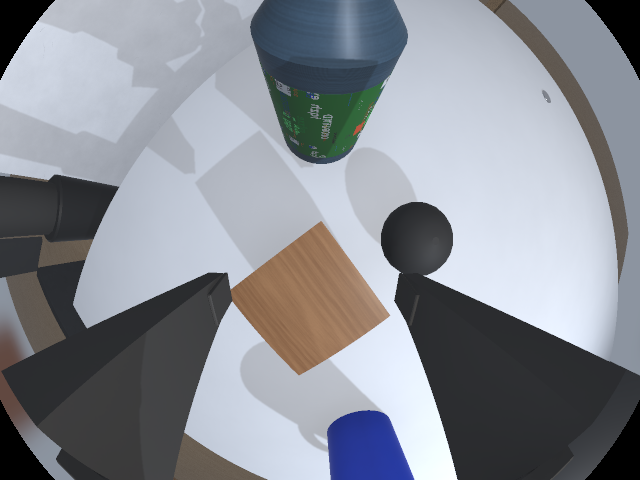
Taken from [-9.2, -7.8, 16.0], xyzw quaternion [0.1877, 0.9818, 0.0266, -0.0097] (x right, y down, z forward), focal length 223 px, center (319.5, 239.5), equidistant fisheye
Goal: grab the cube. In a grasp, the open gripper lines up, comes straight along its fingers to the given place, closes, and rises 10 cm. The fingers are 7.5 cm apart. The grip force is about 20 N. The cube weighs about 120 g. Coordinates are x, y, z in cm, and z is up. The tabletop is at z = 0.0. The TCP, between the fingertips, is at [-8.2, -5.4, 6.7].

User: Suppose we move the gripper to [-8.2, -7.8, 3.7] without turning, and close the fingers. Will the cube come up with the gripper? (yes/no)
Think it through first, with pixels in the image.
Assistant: Open fingertips: [233, 236] and [364, 236]
Their height above the table: 3.7 cm
Way in: clear.
The fingers overlap it by 2.5 cm from their tips.
They meet a corner or a slope.
That's too steep for friction to hold.
Answer: no

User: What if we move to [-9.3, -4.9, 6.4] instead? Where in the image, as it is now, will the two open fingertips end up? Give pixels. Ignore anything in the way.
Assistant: [257, 288] and [416, 286]

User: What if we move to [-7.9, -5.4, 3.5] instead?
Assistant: [245, 275] and [372, 275]

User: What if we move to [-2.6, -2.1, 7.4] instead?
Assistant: [173, 373] and [309, 391]

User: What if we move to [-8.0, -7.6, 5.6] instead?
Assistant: [217, 241] and [369, 242]
